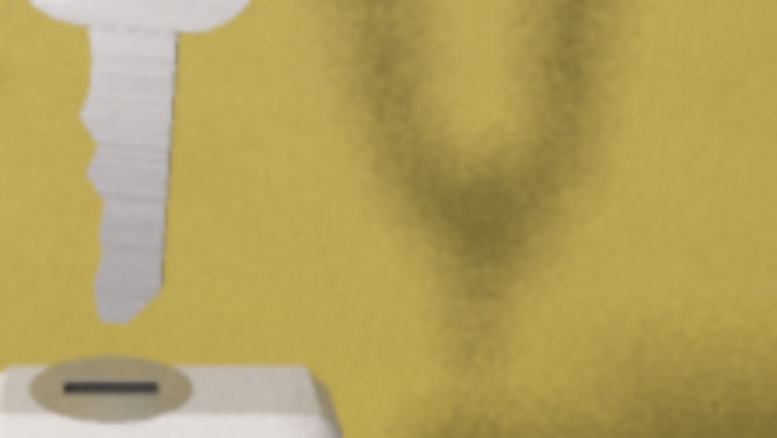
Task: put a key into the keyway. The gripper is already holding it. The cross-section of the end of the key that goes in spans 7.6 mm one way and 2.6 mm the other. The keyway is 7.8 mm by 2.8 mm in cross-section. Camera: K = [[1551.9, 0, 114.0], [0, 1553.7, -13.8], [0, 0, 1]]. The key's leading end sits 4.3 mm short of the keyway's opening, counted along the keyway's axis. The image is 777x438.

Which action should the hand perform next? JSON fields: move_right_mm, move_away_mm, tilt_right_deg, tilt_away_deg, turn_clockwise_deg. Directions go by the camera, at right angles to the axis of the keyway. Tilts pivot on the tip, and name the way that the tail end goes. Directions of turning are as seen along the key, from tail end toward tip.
{"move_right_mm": -0.3, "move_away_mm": -4.6, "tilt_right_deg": -3, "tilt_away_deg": -3, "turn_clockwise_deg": -9}
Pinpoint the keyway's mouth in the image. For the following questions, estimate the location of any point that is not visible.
[111, 388]
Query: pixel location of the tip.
[115, 317]
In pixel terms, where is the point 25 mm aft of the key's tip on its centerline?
[132, 26]
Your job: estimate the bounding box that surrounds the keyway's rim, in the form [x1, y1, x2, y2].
[63, 381, 159, 395]
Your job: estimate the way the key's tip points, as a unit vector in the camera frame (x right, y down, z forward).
[-0.06, 0.99, 0.10]
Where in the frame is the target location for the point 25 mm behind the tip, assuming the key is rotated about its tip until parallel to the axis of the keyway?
[115, 28]
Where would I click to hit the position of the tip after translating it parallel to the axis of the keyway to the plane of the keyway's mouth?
[115, 366]
